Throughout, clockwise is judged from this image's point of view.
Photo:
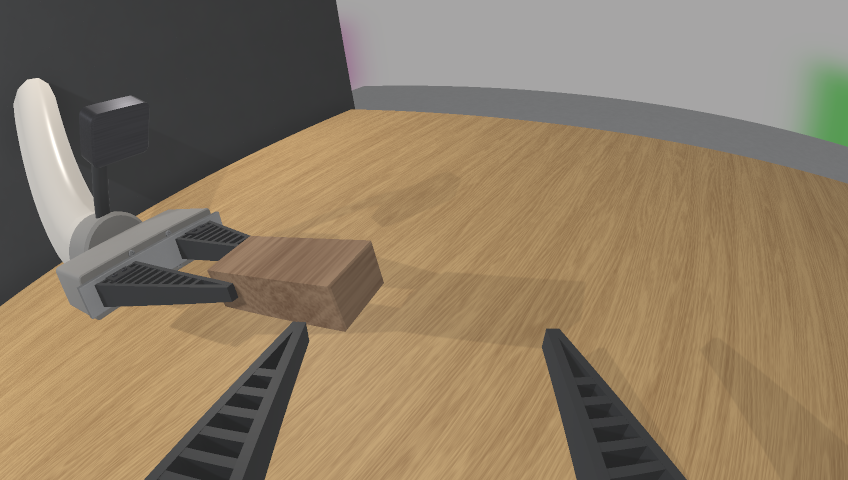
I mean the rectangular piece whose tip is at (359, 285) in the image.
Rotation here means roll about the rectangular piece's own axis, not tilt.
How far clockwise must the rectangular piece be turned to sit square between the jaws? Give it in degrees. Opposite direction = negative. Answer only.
7
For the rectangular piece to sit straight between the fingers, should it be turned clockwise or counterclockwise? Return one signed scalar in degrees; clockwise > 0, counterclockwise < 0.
7
